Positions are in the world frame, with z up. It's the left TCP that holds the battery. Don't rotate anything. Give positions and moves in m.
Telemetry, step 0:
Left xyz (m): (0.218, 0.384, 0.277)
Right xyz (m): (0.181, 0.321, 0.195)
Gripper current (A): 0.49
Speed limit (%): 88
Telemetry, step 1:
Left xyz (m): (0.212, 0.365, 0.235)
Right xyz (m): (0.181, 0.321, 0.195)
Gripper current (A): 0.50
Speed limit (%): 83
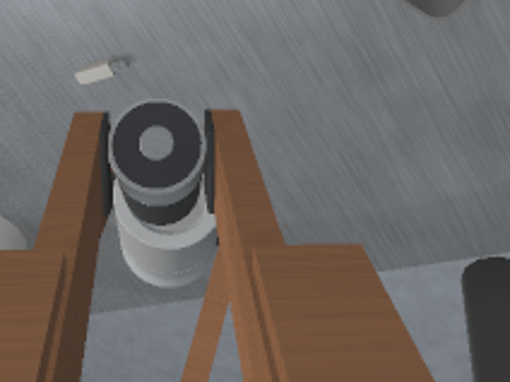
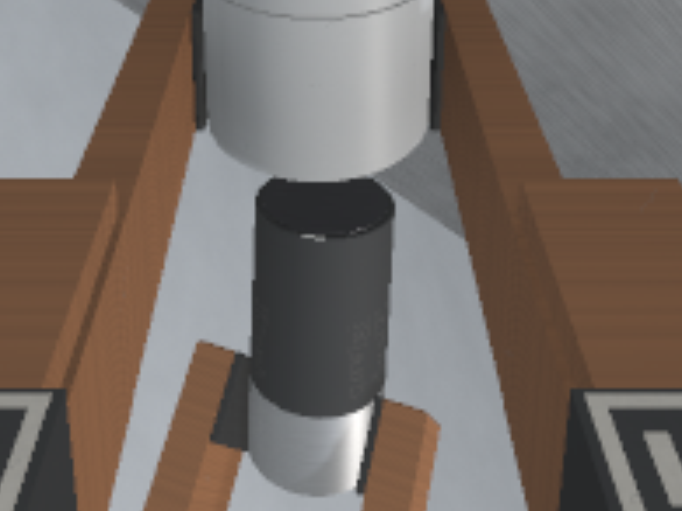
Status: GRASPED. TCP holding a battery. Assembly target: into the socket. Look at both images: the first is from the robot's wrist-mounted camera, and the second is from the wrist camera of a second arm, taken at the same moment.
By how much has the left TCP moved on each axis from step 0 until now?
(-0.006, -0.019, -0.042)
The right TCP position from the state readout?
(0.181, 0.321, 0.195)
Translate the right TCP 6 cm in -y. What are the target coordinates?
(0.181, 0.261, 0.195)
